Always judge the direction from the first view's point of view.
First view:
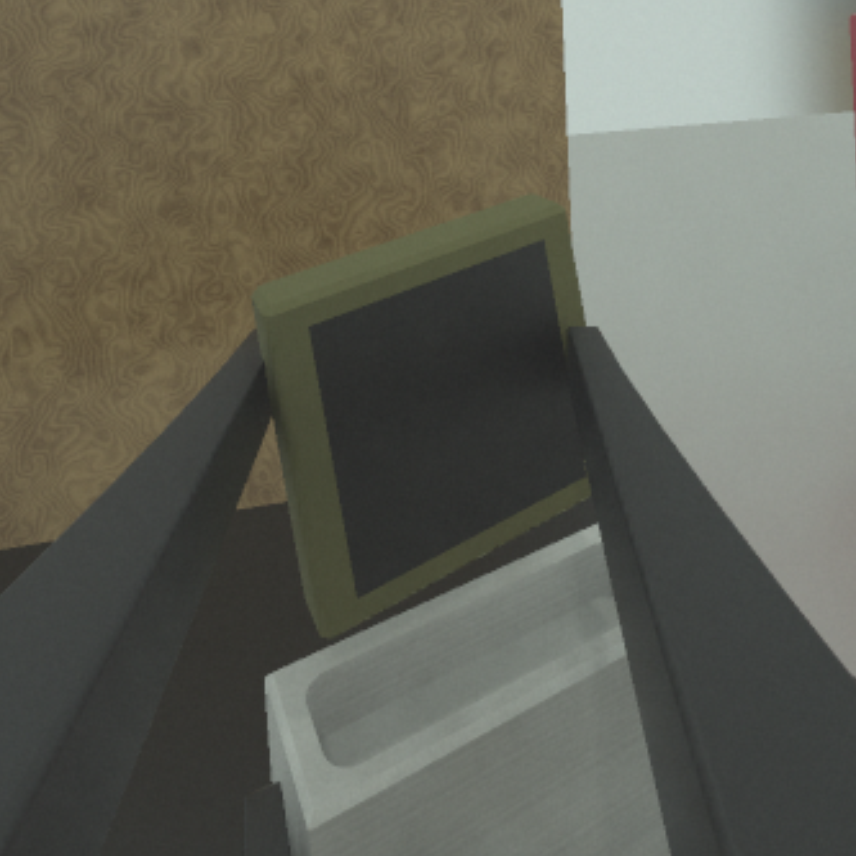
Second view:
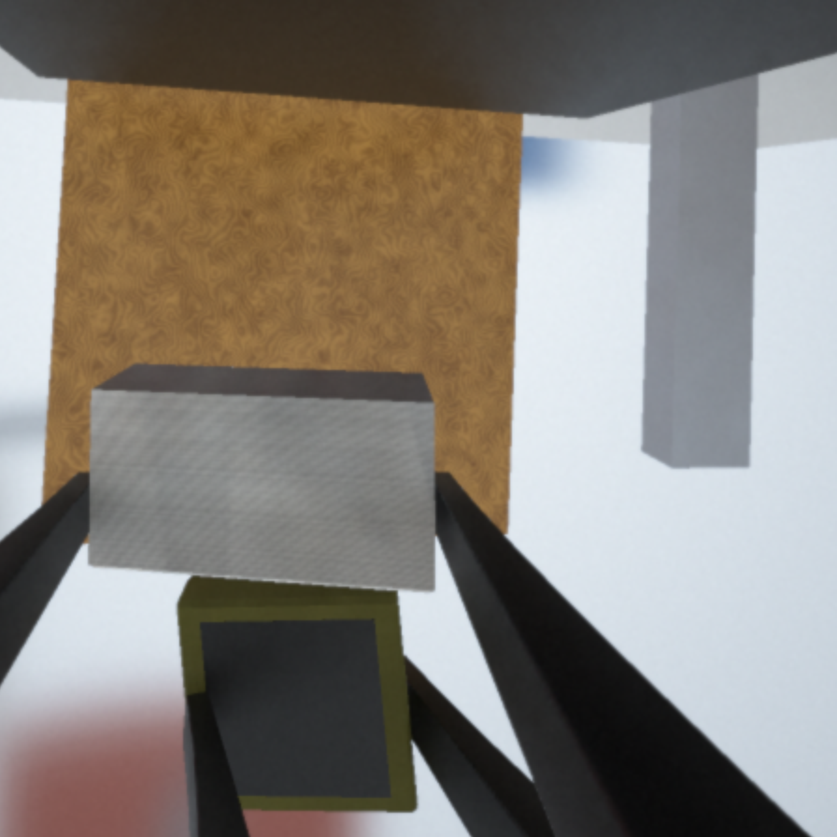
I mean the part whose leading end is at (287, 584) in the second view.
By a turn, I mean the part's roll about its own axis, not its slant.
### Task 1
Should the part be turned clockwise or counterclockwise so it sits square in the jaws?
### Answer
clockwise
